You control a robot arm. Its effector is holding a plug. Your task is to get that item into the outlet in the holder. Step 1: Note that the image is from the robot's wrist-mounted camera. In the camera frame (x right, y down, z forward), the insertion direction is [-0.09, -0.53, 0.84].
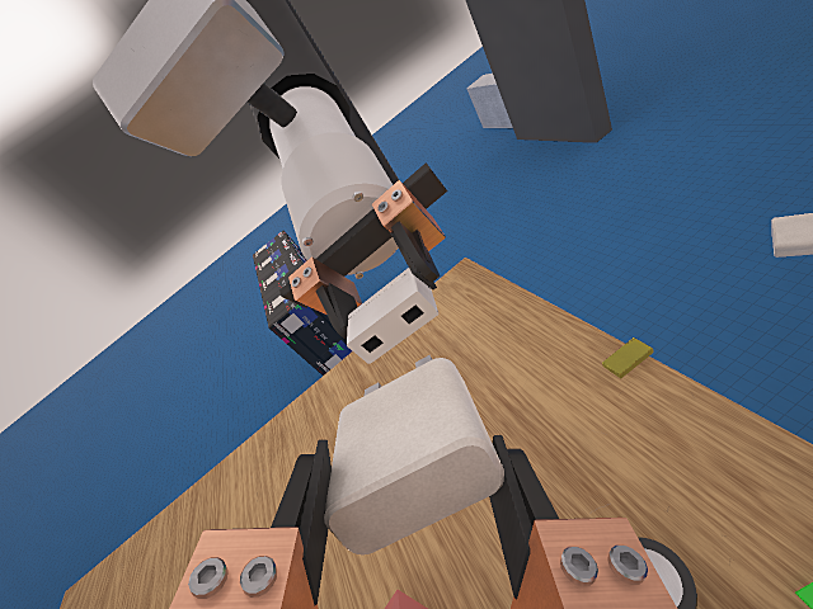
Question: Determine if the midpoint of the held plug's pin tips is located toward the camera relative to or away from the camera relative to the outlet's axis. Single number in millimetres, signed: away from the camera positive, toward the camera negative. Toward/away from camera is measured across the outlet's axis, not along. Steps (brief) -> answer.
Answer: Tip at [399, 375], outlet at [391, 329]
Gap along the axis ≈ 21.3 mm
Pushed straight in, it lands at [395, 342]
Its miss has a component of 12.8 px away from the camera
Scale that way ≈ 1.91 px/mm
Offset = 12.8 / 1.91 = 6.7 mm
=> 6.7
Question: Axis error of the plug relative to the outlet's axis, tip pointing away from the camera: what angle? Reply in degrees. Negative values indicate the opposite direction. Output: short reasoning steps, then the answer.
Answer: Tip at [399, 375]
50 mm back along its center line: [411, 470]
If it were straight, that would be at [414, 502]
The difference has a component of 26.8 px toward the camera
At about 2.26 px/mm, that's 26.8 / 2.26 = 11.9 mm
Its rear end leans asin(11.9 / 50) = 14° that way, so its tip points away from the camera
=> 14
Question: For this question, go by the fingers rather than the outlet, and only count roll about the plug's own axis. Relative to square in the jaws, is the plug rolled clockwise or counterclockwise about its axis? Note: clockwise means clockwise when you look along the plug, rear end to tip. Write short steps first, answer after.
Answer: Across its tip, its midline runs from [367, 393] to [431, 358]
Square in the fingers, that would run from [361, 377] to [436, 374]
So it's rolled about 29° counterclockwise
=> Counterclockwise
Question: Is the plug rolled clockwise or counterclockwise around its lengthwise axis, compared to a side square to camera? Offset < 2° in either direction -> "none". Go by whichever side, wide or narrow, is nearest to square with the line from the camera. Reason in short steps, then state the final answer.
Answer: Across its tip, its midline runs from [367, 393] to [431, 358]
Square to the camera, that would run from [362, 380] to [436, 371]
So it's rolled about 23° counterclockwise
=> Counterclockwise
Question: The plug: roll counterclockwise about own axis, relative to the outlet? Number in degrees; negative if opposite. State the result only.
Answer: -11
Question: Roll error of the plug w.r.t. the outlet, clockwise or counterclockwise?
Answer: Clockwise
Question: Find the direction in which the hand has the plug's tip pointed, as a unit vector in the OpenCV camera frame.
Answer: [-0.07, -0.32, 0.95]
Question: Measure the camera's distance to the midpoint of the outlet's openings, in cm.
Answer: 15.7 cm
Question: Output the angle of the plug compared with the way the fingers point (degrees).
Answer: 11
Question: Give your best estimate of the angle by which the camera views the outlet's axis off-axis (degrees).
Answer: 35
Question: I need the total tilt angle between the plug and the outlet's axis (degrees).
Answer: 14
